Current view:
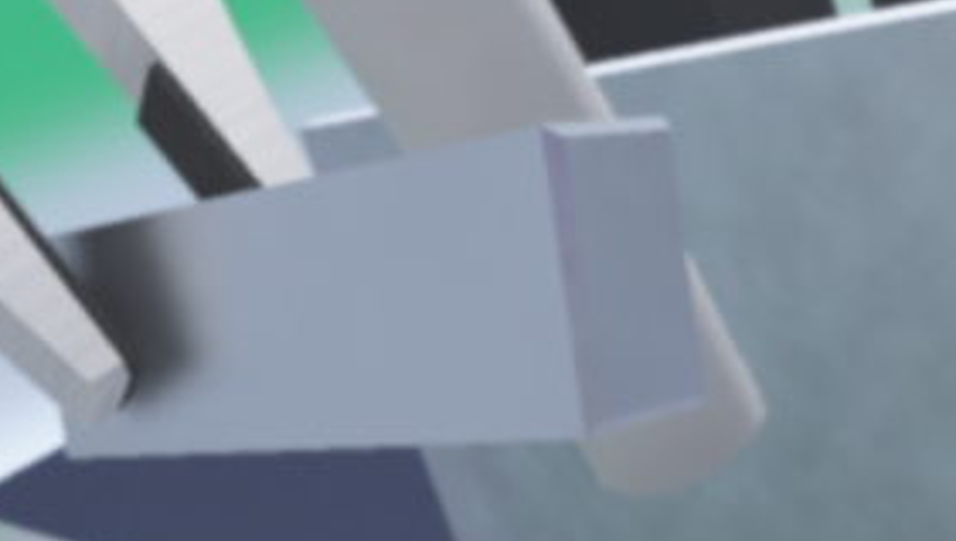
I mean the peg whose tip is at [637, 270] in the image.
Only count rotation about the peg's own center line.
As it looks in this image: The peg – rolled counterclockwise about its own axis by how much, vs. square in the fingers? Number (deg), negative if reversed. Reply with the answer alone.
-22
